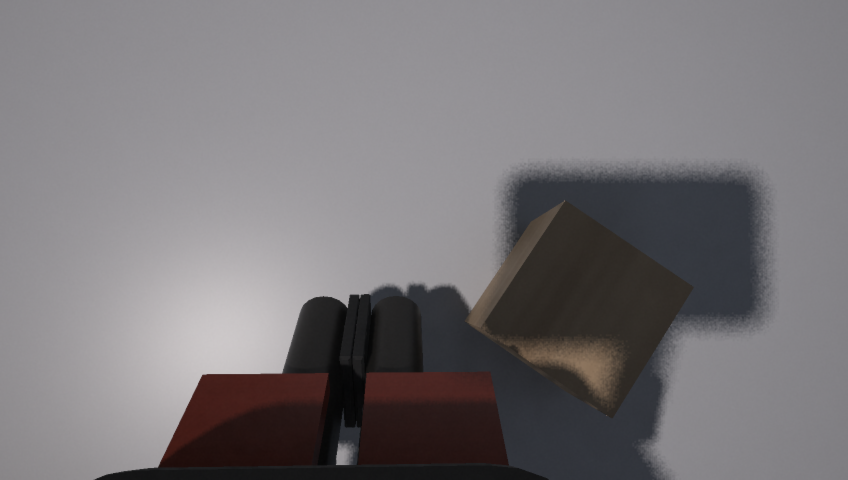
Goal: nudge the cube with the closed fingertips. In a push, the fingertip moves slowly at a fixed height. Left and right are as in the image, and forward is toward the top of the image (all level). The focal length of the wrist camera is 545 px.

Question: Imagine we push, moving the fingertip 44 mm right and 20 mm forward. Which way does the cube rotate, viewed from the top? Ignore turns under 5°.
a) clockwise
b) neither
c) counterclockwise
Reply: a
